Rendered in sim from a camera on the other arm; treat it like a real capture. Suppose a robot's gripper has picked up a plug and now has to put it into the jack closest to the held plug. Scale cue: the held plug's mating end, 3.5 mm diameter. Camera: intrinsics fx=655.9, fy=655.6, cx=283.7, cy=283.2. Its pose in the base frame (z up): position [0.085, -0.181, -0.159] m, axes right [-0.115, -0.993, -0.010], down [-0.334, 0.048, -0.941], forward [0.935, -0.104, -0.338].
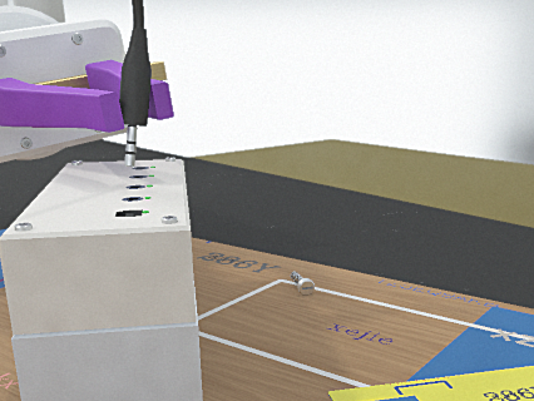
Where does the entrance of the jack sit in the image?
(135,187)

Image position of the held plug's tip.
(129,166)

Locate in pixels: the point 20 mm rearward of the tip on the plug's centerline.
(133,107)

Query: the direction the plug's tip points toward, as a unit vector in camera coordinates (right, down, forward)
[-0.13, 0.97, 0.23]

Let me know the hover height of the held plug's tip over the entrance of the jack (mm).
7

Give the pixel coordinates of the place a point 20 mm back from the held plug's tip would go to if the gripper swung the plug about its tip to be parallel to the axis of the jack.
(124,106)

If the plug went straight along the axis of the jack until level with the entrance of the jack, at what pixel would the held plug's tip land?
(131,185)

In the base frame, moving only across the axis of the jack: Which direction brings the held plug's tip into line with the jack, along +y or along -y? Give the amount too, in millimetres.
2 mm -y

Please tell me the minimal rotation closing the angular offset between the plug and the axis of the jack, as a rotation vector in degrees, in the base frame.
[-9, -6, 0]

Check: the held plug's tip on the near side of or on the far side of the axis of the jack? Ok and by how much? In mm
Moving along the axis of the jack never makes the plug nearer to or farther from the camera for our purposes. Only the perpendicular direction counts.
Can't tell exactly from this view: probably between 4 mm to the near side and 5 mm to the far side. A closer look or another angle would help.

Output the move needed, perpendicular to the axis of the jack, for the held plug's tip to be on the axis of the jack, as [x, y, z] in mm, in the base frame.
[-3.3, -1.9, 0.0]

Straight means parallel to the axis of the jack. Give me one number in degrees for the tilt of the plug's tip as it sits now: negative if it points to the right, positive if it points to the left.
+9°

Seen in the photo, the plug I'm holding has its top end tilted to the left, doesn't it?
No

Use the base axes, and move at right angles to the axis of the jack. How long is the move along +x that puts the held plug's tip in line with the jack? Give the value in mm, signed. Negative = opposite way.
-3
